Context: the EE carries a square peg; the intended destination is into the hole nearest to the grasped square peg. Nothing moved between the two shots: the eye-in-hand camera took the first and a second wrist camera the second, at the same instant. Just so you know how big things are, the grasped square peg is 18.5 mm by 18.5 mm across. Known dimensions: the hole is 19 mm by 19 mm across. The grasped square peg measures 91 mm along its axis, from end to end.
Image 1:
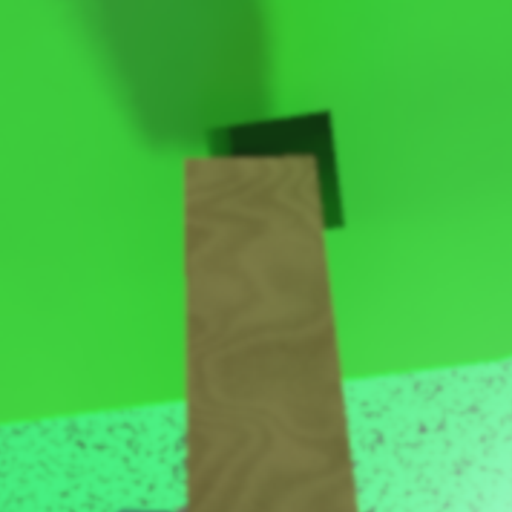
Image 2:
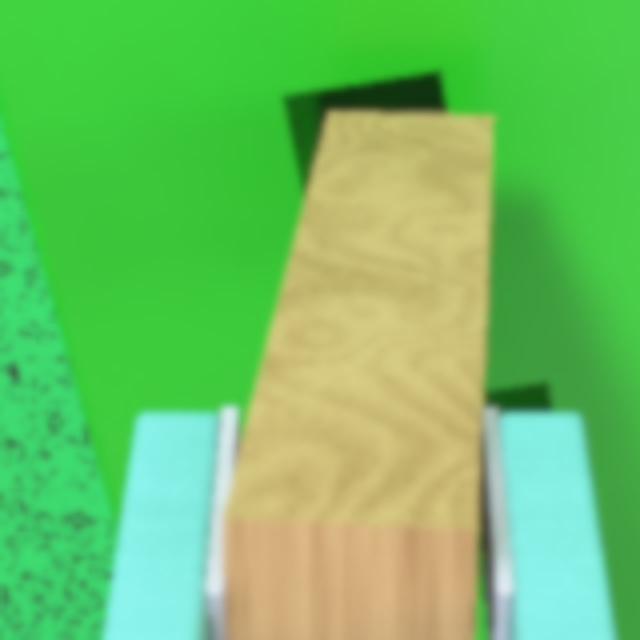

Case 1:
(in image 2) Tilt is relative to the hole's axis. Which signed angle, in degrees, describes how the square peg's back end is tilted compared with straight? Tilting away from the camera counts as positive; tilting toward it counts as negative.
-5°

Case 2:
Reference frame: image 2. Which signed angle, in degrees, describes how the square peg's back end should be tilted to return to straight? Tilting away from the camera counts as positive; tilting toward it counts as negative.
+5°

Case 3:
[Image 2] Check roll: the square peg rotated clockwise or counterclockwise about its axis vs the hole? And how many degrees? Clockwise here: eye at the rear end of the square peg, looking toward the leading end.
Clockwise, 10°

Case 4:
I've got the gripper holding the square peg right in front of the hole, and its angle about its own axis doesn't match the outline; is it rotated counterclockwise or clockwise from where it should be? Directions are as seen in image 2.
It's rotated 10° clockwise from where it should be.

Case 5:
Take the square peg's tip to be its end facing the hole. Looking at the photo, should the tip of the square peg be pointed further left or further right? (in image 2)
It should be pointed further left.

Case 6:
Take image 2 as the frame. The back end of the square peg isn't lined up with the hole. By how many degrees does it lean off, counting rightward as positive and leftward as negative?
-3°

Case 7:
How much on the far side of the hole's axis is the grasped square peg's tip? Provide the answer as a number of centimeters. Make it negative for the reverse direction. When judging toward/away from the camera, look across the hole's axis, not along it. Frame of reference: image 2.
-0.07

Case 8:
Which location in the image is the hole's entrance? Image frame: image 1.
(276, 179)

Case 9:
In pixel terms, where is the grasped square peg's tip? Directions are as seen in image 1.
(247, 215)

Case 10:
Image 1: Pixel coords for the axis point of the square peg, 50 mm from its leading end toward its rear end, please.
(261, 428)

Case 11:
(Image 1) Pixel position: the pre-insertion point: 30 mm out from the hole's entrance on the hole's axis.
(274, 273)

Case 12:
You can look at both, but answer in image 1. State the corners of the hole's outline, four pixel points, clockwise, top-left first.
(203, 129), (330, 109), (345, 227), (225, 245)

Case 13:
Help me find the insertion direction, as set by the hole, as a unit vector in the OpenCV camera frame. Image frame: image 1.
[0.05, -0.65, 0.76]

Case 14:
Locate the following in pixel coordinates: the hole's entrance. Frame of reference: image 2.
(375, 155)

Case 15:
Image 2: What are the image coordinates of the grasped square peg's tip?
(409, 190)

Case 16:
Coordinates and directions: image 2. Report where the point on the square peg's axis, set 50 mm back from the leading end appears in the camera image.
(382, 384)

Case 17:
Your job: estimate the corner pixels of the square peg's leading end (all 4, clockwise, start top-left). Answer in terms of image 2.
(329, 111), (493, 116), (488, 267), (329, 262)

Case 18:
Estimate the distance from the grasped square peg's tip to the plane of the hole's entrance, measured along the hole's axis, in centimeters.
1.11 cm

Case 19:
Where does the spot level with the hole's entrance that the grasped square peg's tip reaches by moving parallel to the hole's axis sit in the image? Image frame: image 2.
(409, 149)

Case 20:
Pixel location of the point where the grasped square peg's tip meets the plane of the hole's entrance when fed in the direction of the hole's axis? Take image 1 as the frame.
(249, 183)

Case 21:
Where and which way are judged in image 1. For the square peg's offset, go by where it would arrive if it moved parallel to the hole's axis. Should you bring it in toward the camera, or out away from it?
In toward the camera

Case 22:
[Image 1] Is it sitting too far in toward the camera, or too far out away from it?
Too far out away from it
